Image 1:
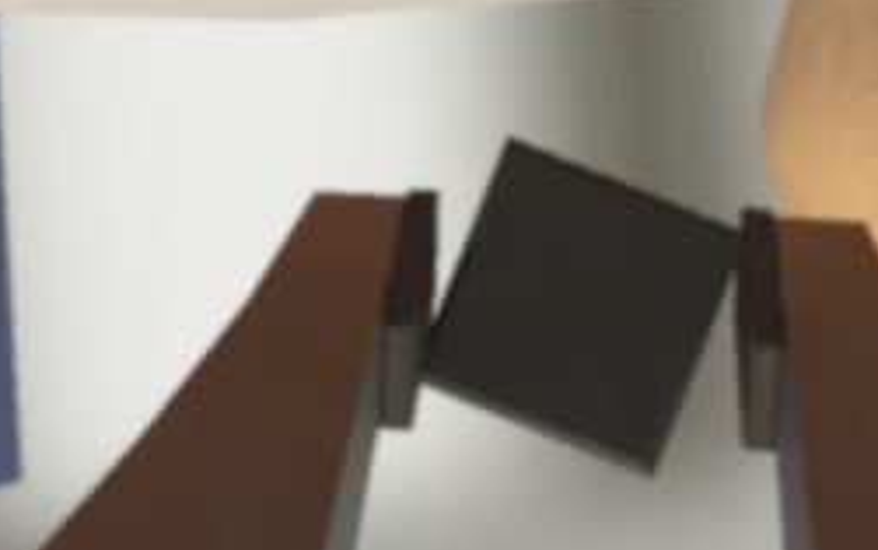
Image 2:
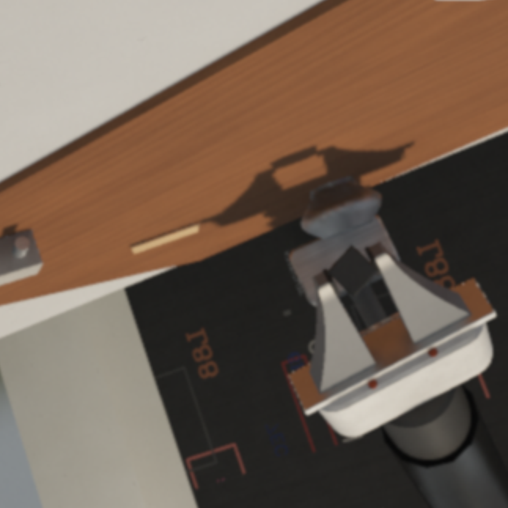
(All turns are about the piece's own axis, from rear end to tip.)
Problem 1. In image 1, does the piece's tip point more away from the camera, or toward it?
Away
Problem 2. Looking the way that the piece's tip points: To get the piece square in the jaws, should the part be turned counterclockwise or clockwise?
Counterclockwise
